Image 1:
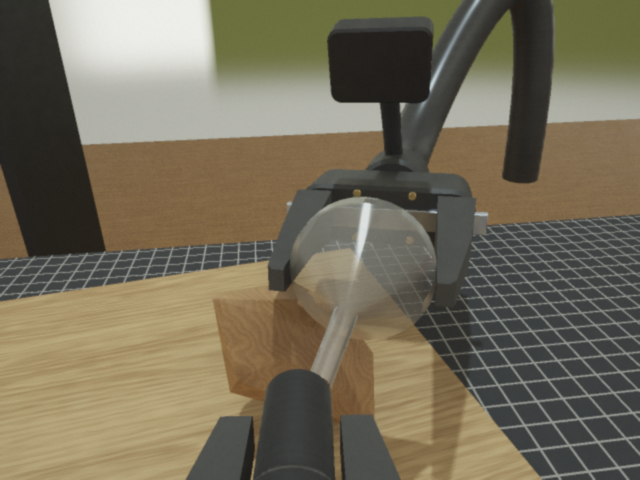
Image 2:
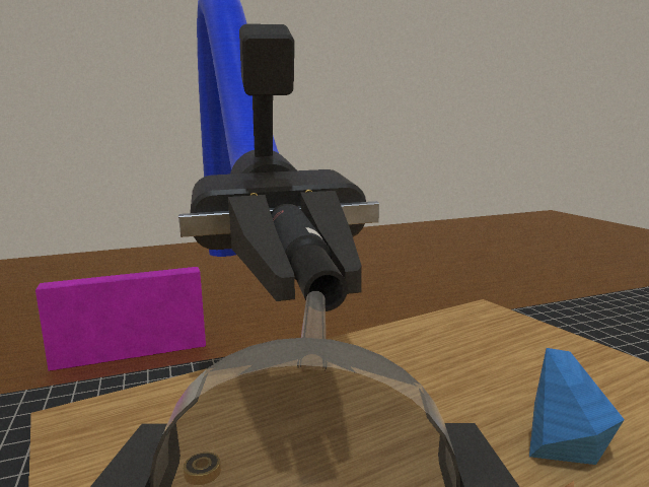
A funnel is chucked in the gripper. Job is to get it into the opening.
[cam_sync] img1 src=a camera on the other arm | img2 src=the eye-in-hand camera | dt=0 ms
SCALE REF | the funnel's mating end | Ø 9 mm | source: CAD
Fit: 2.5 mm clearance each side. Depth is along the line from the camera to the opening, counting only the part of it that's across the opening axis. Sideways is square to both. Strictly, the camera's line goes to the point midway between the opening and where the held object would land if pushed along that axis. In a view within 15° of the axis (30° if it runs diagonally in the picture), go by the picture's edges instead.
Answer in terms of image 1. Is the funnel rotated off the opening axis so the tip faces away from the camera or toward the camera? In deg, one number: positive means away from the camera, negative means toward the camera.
-1
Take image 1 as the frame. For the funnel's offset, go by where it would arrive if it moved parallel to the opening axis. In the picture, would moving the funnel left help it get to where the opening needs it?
Yes
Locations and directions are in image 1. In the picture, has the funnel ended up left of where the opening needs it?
No
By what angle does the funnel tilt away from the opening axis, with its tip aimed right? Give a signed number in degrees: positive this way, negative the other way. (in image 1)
-13
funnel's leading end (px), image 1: (317, 387)
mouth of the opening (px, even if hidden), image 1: (298, 396)
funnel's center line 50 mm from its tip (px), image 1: (347, 308)
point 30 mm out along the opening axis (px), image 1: (301, 337)
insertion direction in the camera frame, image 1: [0.01, 0.34, -0.94]
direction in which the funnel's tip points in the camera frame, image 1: [-0.22, 0.32, -0.92]
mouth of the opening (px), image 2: (326, 291)
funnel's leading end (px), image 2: (315, 299)
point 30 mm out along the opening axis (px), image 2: (346, 326)
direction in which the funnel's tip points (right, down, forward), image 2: [0.01, -0.34, 0.94]
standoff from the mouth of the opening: 5.0 mm
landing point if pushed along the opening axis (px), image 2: (313, 294)
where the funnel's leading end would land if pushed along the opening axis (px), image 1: (318, 398)
